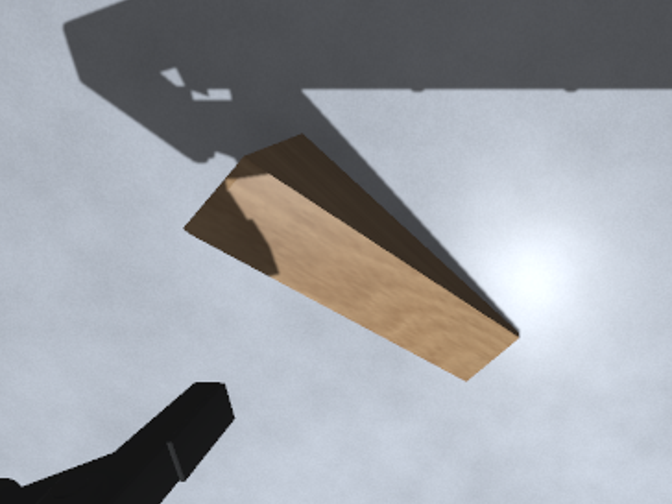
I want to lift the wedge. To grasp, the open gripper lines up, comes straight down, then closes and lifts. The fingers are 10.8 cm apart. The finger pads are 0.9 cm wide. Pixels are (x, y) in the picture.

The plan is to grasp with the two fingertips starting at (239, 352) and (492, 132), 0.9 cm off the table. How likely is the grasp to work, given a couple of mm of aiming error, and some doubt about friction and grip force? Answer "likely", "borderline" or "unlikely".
likely
